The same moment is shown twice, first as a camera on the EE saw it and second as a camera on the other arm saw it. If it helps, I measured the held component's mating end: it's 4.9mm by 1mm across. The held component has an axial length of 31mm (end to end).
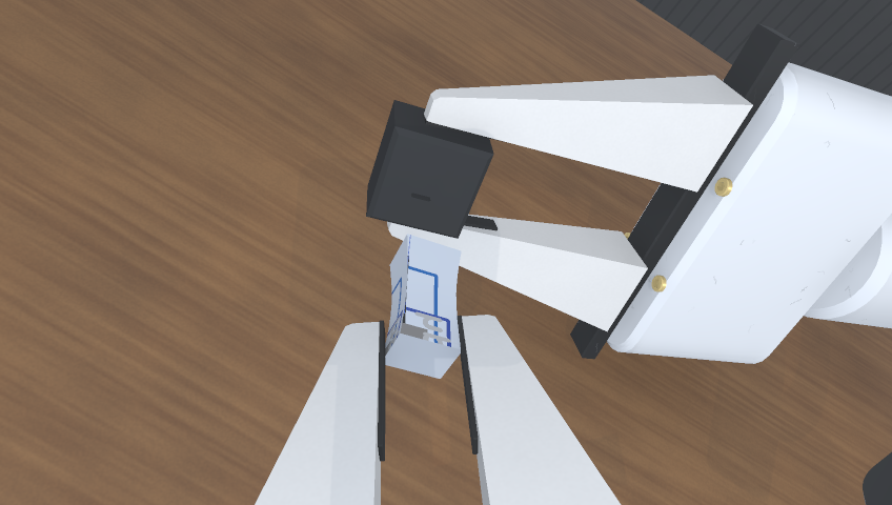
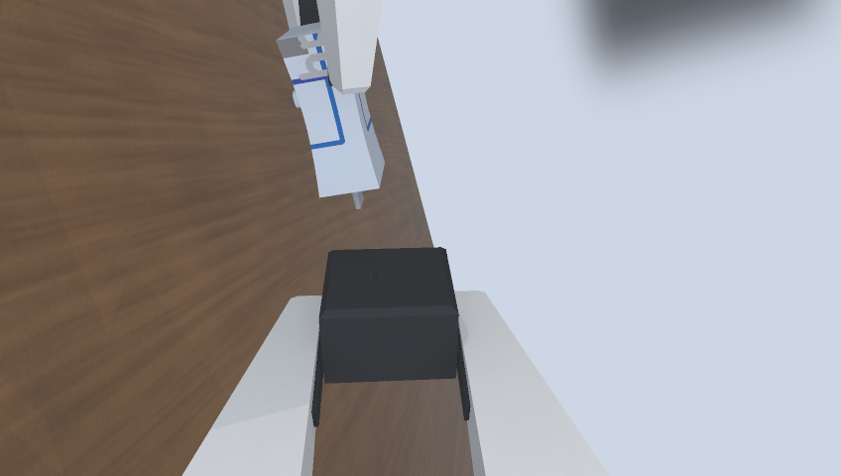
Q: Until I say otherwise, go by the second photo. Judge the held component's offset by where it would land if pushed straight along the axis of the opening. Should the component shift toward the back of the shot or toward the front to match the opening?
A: Toward the back

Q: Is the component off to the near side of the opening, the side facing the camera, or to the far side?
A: near

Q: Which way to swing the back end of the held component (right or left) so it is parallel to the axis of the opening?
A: right

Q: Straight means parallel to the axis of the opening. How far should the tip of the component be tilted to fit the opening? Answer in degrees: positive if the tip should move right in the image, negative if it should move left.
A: -10.1°

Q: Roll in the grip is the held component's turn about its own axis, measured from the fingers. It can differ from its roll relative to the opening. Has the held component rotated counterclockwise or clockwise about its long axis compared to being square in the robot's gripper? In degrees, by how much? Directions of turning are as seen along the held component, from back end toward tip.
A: clockwise, 24.5 deg

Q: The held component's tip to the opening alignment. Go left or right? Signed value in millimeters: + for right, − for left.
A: 2.0

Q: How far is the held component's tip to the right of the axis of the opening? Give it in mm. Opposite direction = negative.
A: -2.0

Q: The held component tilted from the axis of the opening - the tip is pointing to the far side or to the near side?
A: near side
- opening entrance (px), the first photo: (420, 197)
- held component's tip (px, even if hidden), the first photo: (425, 242)
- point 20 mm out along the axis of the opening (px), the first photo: (424, 245)
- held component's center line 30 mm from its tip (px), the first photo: (421, 353)
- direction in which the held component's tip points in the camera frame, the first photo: [0.00, -0.72, 0.70]
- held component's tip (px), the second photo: (359, 203)
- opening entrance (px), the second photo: (373, 273)
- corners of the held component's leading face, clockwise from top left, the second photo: (358, 198), (363, 198), (361, 209), (355, 209)
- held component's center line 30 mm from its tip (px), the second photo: (317, 33)
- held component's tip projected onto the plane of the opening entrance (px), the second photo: (363, 276)
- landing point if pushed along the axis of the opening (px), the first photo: (422, 205)

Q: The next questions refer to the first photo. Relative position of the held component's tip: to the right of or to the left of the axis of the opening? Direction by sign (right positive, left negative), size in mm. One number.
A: 0.3
